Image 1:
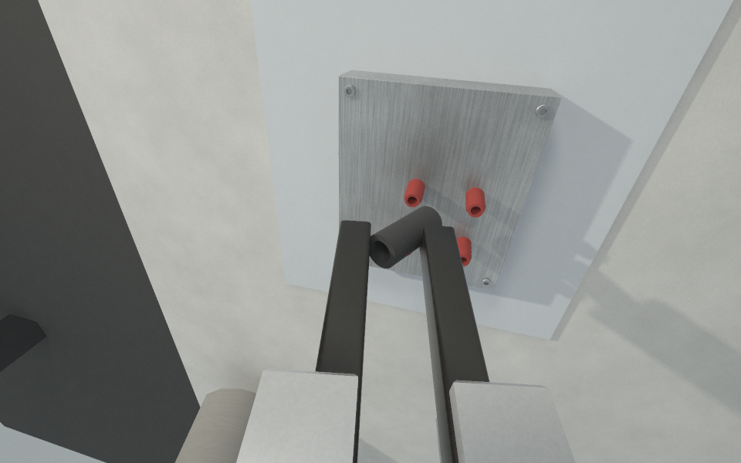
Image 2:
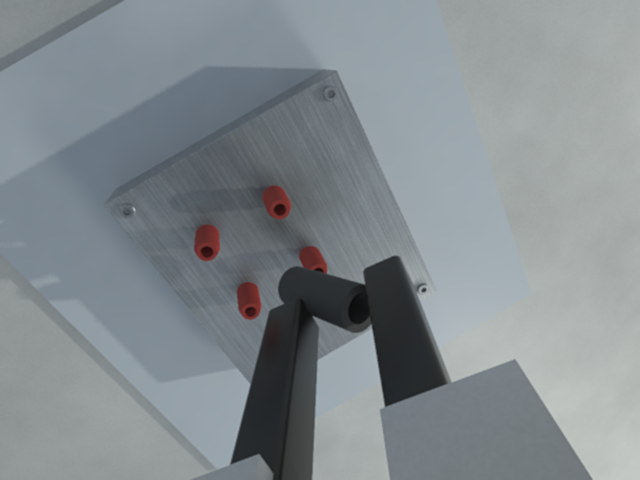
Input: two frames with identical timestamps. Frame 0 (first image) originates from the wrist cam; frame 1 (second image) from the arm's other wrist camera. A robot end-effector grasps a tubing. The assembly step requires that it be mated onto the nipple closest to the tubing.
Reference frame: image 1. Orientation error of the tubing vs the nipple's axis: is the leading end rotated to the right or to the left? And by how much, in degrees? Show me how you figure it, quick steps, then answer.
Leading end at (428, 220)
30 mm back along its center line: (385, 248)
If it were straight, that would be at (420, 262)
The difference has a component of 38.1 px to the left
At about 2.71 px/mm, that's 38.1 / 2.71 = 14.1 mm
Its back end leans asin(14.1 / 30) = 28° that way, so its leading end points to the right
=> 28° right
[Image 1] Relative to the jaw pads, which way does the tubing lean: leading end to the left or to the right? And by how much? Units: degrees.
40° right
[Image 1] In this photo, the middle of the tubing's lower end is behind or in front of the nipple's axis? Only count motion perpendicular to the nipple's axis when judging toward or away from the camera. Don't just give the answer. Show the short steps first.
Image 1: leading end at (428, 220), nipple at (412, 200)
Image 2: leading end at (294, 286), nipple at (318, 272)
Let g be the gap along the axis, d the offset away from image 1's camera, and s the offset to the right in image 1
s ≈ 9.1 mm
In image 1 it looks 6.5 mm out along the axis: 0.47 g + 0.88 d - 0.06 s = 6.5
In image 2 it looks 0.6 mm out along the axis: 0.49 g - 0.87 d + 0.01 s = 0.6
Solving: g = 7.8 mm, d = 3.8 mm
=> Behind
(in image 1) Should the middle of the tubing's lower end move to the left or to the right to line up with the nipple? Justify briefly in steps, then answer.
Leading end at (428, 220), nipple at (412, 200)
Gap along the axis ≈ 7.8 mm
Pushed straight on, it lands at (430, 212)
Its miss has a component of 20.0 px to the right
Scale that way ≈ 2.21 px/mm
Offset = 20.0 / 2.21 = 9.0 mm
=> Left
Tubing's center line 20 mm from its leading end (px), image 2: (331, 299)
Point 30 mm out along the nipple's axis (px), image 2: (339, 317)
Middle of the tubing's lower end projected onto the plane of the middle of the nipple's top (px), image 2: (291, 275)
